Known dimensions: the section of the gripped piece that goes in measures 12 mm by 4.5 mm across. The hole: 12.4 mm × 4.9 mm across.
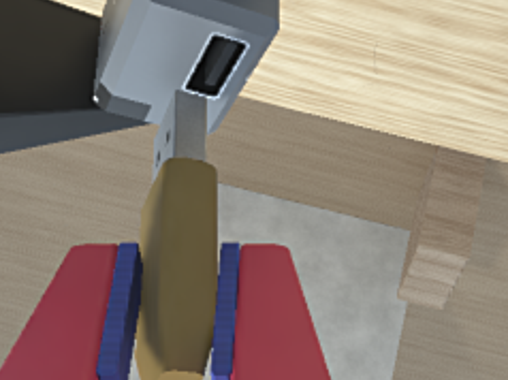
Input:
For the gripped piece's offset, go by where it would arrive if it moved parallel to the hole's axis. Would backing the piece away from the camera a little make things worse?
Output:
Yes

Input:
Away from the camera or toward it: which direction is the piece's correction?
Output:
Toward the camera.

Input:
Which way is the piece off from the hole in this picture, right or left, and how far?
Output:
Left, 4.6 mm

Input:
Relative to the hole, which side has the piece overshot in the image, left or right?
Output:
Left

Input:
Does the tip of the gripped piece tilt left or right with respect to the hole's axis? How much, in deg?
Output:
1° left

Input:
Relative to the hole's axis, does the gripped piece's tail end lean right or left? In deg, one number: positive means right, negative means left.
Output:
1

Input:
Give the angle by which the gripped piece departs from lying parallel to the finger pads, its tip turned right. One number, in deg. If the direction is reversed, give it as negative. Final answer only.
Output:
-2

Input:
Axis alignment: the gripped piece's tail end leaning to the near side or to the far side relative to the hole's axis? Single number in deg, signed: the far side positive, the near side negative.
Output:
-1

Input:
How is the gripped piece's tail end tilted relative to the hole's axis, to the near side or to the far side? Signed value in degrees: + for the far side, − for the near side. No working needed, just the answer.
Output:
-1

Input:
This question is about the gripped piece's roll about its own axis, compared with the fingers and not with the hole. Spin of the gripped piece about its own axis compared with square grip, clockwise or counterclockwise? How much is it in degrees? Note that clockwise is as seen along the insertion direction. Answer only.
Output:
23° clockwise

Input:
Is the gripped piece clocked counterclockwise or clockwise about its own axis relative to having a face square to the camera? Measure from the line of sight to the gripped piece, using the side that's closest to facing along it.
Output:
Clockwise
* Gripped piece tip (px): (179, 117)
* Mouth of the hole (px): (214, 67)
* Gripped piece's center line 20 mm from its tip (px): (176, 240)
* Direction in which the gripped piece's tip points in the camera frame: [-0.04, -0.90, 0.43]

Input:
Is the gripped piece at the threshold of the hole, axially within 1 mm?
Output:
No
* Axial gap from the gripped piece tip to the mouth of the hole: 4.6 mm
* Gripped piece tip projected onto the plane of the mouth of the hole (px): (180, 91)
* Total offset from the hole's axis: 7.4 mm
